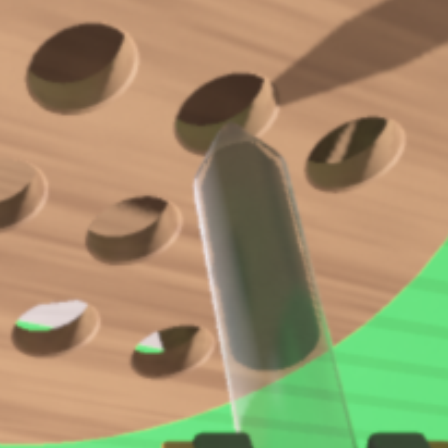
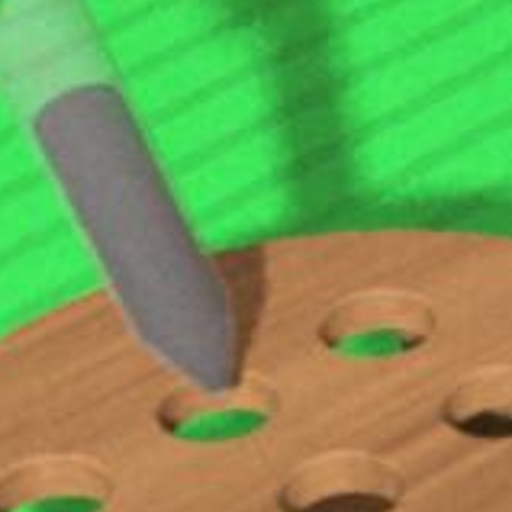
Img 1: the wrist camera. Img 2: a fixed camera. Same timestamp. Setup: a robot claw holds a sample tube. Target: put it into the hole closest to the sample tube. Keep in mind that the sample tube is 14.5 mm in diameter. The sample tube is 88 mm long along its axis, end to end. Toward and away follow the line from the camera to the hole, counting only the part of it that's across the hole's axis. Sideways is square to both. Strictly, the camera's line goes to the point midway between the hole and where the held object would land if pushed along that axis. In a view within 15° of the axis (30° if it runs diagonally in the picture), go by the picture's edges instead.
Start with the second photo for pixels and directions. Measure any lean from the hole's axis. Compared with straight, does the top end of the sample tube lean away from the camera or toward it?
toward
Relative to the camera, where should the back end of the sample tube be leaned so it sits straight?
Away from the camera
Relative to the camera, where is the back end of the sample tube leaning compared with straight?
Toward the camera
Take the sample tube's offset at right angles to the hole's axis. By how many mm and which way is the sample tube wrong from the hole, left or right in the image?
0.7 mm right
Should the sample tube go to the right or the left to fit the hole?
It should go to the left.
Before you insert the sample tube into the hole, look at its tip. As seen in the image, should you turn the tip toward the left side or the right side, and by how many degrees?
The left side, 13 degrees
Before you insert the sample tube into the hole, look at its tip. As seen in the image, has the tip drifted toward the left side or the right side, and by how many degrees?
The right side, 13 degrees
